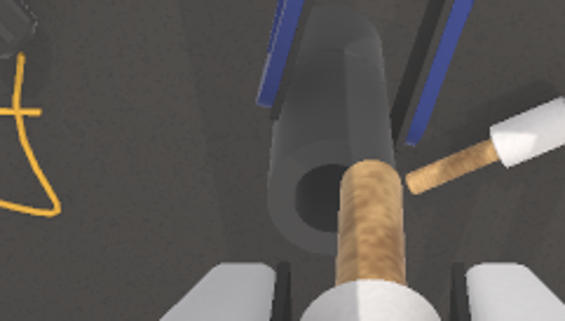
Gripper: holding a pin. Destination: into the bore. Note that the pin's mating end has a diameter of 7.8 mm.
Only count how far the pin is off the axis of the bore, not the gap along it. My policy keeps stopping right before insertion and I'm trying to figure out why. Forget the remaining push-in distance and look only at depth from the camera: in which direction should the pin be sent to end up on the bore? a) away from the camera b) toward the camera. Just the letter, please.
a
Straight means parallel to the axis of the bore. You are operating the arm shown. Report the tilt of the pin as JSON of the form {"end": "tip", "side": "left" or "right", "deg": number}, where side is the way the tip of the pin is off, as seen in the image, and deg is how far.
{"end": "tip", "side": "right", "deg": 2}
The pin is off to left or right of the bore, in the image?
Right
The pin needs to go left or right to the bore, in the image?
Left
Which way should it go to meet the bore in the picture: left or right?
Left
